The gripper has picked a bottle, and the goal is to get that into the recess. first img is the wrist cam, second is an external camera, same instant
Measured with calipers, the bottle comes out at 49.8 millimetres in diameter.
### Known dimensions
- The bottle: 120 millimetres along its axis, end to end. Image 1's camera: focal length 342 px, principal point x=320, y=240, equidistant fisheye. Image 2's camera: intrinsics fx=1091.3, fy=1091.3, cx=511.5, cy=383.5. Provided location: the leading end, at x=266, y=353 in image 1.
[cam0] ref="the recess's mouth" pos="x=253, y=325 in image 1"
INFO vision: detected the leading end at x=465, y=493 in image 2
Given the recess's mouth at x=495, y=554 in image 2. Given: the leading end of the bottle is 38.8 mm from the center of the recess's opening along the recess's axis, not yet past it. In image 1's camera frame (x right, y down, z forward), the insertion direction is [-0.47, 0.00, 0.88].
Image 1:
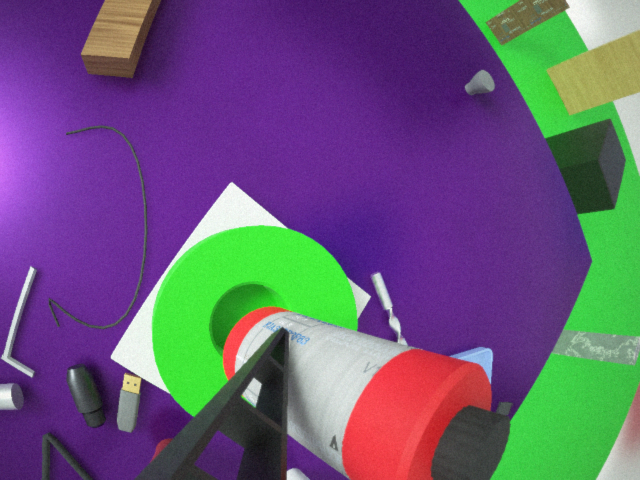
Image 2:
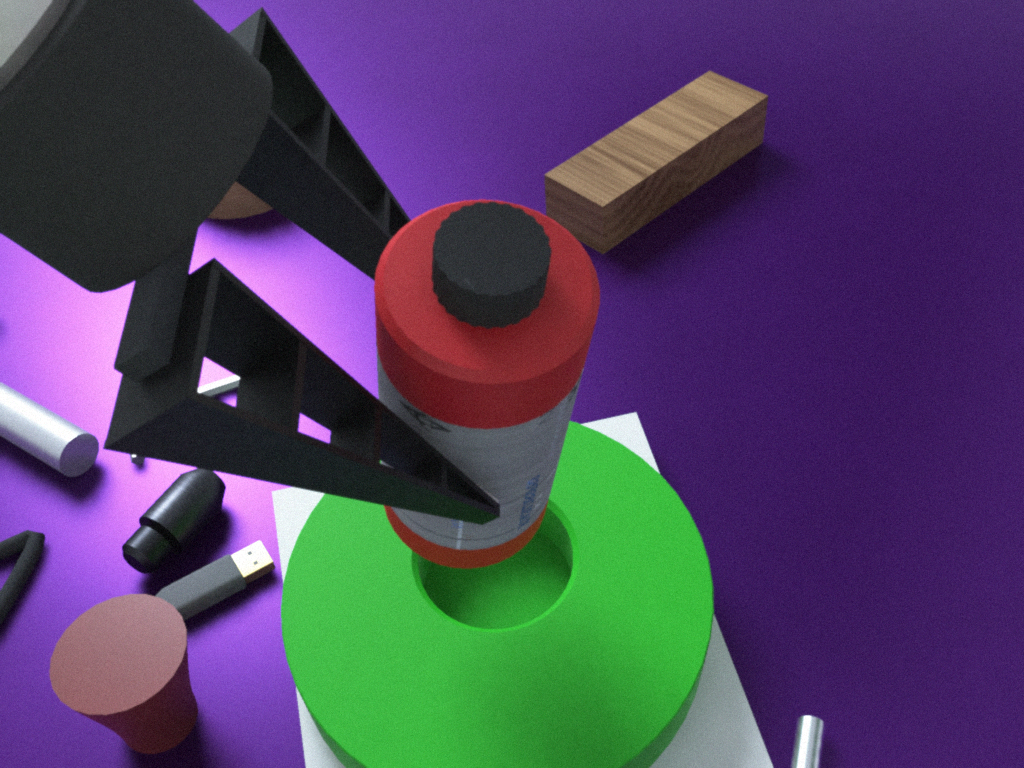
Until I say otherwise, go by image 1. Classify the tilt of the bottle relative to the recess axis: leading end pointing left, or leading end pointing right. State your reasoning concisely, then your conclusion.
Leading end at x=266, y=353
50 mm back along its center line: x=328, y=386
If it were straight, that would be at x=310, y=390
The difference has a component of 19.2 px right
At about 2.31 px/mm, that's 19.2 / 2.31 = 8.3 mm
Its back end leans asin(8.3 / 50) = 10° that way, so its leading end points left
Final answer: Left

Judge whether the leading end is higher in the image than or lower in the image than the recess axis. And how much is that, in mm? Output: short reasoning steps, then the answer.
Leading end at x=266, y=353, recess at x=253, y=325
Gap along the axis ≈ 38.8 mm
Pushed straight in, it lands at x=245, y=334
Its miss has a component of 7.7 px down in the image
Scale that way ≈ 1.55 px/mm
Offset = 7.7 / 1.55 = 5.0 mm
Final answer: 5.0 mm lower

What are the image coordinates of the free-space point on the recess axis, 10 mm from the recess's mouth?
x=258, y=329

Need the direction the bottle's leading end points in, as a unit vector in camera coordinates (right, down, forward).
[-0.61, -0.01, 0.79]

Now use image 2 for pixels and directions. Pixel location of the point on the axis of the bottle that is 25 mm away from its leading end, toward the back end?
x=469, y=455

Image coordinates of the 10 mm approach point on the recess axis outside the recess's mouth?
x=493, y=539

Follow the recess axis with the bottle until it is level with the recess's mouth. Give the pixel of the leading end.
x=473, y=555
